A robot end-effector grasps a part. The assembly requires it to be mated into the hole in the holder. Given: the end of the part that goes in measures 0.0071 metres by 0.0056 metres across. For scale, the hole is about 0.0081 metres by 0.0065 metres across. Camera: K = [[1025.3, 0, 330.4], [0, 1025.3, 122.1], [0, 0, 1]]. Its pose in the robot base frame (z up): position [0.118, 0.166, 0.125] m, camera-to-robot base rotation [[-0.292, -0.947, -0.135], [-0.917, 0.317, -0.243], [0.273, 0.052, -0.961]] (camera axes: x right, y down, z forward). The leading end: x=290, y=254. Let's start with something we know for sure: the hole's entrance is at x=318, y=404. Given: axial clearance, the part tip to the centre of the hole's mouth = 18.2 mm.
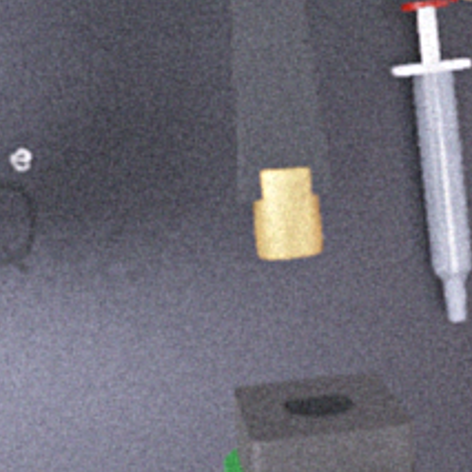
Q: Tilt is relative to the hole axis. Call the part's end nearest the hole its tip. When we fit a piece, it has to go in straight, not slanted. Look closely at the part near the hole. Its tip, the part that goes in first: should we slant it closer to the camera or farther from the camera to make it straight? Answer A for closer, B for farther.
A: B
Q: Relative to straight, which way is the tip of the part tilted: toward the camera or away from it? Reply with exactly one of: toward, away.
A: toward
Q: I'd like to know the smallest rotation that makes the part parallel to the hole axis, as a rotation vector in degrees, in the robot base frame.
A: [-2, -6, -2]
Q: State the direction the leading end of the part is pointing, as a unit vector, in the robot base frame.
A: [-0.97, 0.23, 0.09]
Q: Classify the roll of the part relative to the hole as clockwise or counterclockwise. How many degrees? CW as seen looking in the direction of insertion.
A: 2° clockwise
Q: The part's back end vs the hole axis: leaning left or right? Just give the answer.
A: Left
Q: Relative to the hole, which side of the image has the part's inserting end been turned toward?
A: Right
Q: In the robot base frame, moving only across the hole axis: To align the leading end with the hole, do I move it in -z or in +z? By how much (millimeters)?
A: 2.8 mm -z
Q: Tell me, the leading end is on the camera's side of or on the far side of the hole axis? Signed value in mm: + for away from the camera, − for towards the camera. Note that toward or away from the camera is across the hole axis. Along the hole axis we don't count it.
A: -3.5
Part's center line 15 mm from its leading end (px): x=277, y=116
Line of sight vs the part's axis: 84°
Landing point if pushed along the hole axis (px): x=297, y=416
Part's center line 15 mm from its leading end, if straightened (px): x=285, y=116
